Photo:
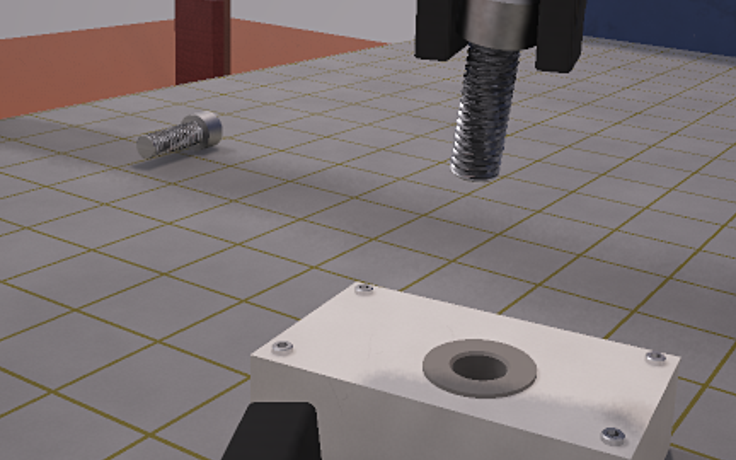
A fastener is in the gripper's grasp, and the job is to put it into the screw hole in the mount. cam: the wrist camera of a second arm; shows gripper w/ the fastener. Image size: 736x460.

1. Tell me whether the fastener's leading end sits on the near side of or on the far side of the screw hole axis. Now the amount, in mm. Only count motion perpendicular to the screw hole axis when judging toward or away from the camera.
Far side, 1 mm
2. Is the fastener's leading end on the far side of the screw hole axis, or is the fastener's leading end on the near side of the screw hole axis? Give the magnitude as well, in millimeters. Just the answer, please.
Far side, 1 mm
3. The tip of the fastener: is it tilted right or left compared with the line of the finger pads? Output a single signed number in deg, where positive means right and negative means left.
-7
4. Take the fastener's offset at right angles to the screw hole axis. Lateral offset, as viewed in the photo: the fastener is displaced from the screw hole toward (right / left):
Left
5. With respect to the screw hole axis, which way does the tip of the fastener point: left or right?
Left
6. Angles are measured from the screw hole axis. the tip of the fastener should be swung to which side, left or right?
right
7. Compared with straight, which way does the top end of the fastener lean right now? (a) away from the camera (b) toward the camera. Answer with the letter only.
b
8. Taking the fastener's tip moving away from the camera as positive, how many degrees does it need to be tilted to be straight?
-11°
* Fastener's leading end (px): x=474, y=171
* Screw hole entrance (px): x=479, y=365
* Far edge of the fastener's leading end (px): x=475, y=160
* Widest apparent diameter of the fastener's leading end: 49 px
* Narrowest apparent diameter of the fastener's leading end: 23 px
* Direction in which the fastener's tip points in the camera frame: [-0.15, 0.89, 0.43]
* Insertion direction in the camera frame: [-0.06, 0.97, 0.25]
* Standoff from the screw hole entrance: 49 mm
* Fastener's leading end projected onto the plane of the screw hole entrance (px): x=461, y=362
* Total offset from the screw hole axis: 5 mm
